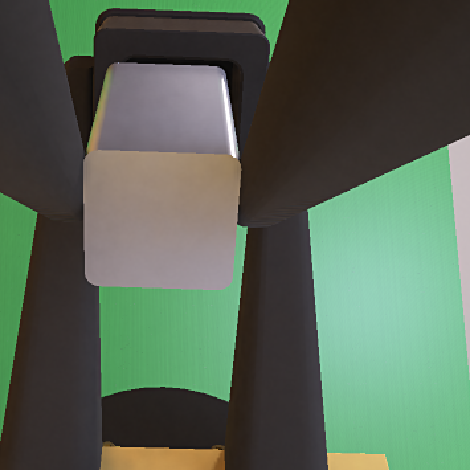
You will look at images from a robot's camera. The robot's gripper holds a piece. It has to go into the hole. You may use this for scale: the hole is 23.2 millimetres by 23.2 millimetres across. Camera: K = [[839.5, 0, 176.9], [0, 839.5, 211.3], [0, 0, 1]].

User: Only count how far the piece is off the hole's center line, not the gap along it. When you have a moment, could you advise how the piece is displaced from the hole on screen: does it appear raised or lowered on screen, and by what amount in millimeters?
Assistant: Raised, 1.3 mm
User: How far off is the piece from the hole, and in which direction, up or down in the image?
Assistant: 1.3 mm up
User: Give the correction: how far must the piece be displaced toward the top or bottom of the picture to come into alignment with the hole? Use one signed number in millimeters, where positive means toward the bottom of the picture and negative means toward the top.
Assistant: +1.3 mm
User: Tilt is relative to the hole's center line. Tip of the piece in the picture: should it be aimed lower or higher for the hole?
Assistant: lower
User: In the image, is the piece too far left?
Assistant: Yes
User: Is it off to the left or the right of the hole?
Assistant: left
